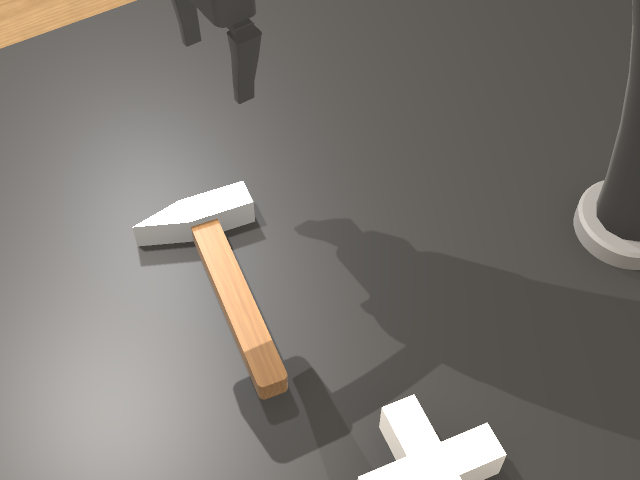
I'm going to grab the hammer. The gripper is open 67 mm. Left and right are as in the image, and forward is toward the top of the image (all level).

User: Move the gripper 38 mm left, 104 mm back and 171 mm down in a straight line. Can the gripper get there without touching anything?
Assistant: Yes.
